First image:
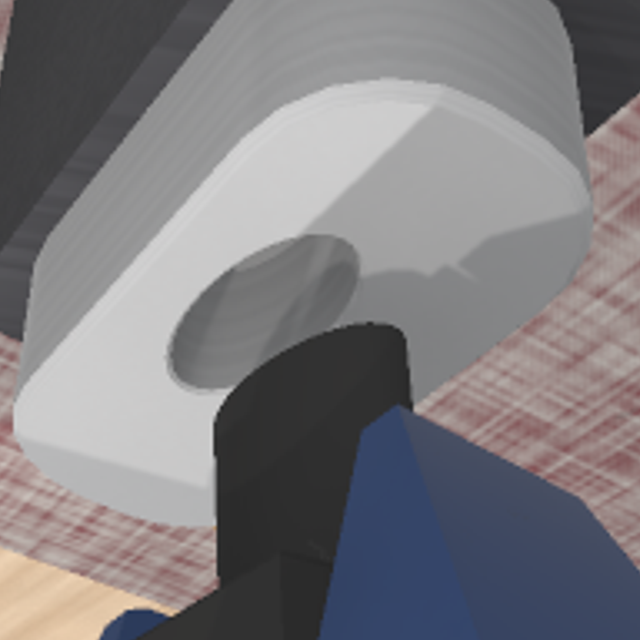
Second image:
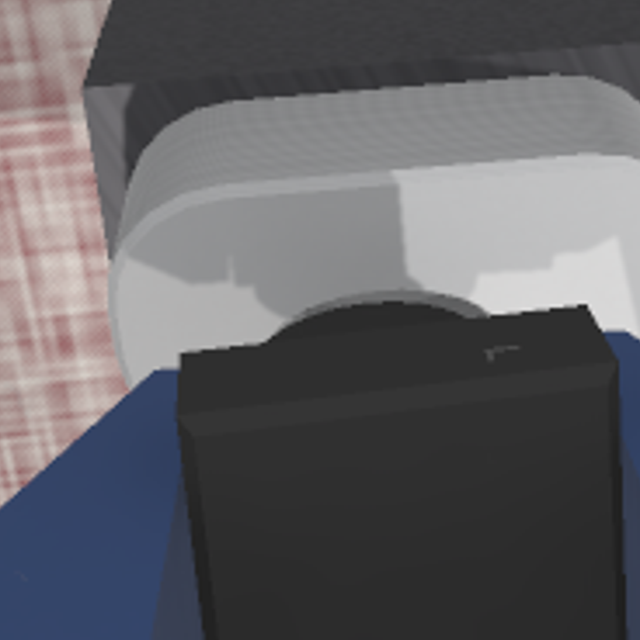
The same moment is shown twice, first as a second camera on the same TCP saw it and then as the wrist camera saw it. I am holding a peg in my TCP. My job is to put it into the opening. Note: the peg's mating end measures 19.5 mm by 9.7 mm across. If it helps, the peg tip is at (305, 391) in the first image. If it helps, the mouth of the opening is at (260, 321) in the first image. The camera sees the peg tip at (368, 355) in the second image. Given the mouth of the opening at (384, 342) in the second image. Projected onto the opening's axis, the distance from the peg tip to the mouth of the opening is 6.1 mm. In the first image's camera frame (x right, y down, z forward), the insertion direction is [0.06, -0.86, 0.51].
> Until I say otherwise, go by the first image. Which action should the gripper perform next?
Swing the peg's rear end 4 degrees left and 7 degrees towards the camera, pivoting on its tip. Shift the peg 3 mm left and 1 mm towards the camera. Then guide it straight in.
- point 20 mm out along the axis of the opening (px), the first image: (252, 546)
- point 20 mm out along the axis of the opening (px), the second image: (399, 496)
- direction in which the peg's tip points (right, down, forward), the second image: [-0.11, -0.24, 0.96]
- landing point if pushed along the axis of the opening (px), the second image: (365, 313)
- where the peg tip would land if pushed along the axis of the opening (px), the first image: (305, 327)
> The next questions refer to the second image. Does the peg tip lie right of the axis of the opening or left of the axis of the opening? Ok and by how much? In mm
2 mm left
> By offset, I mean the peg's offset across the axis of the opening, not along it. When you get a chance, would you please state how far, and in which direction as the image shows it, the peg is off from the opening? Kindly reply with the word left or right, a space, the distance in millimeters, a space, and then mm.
left 2 mm
